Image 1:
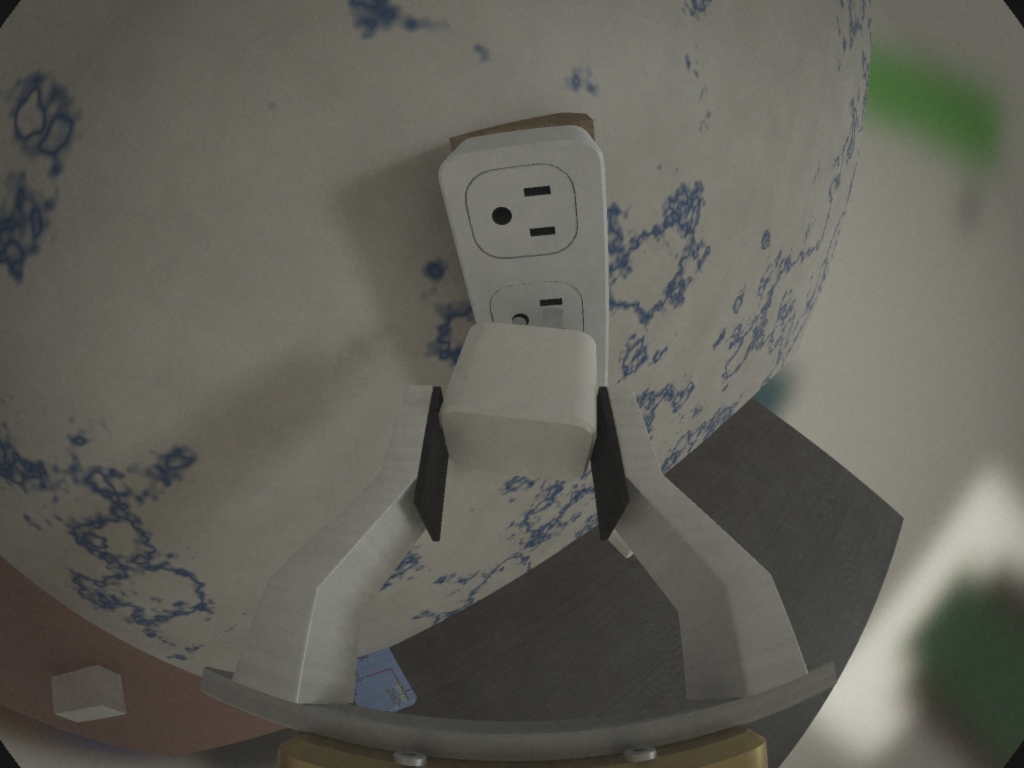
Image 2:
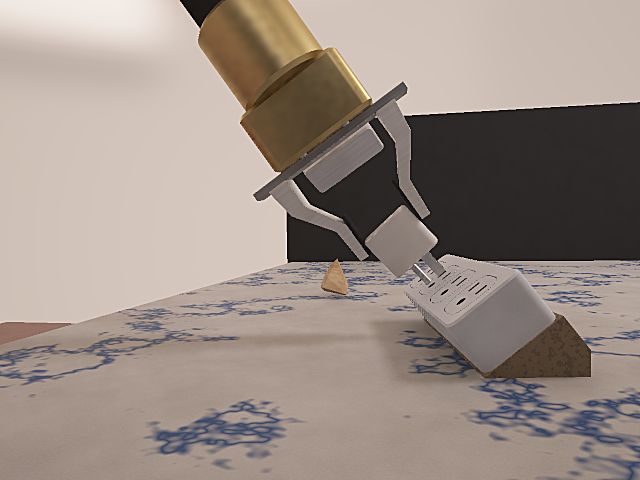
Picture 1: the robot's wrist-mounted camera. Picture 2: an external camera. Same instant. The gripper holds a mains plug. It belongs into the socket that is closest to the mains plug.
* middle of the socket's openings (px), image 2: (438, 279)
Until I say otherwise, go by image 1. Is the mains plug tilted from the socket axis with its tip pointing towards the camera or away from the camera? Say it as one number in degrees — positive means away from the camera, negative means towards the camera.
0
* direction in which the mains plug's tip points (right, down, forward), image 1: [0.15, -0.71, 0.69]
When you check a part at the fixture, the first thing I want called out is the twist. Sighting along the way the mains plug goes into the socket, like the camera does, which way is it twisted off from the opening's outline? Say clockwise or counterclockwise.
clockwise
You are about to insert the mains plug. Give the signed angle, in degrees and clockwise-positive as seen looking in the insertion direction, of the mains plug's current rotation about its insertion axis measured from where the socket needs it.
+9°
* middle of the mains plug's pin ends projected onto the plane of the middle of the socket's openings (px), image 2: (438, 280)
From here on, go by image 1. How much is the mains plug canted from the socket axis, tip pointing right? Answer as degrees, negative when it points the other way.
5
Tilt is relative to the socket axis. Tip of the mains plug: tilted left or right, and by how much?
Right by 5°
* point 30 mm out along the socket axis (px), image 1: (536, 382)
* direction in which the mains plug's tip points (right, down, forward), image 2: [0.69, 0.72, -0.01]
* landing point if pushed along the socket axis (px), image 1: (536, 318)
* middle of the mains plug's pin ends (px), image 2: (435, 277)
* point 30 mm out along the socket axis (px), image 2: (410, 245)
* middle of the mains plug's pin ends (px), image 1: (536, 323)
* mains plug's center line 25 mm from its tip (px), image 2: (410, 250)
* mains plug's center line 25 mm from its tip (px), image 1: (528, 375)
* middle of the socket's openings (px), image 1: (537, 318)
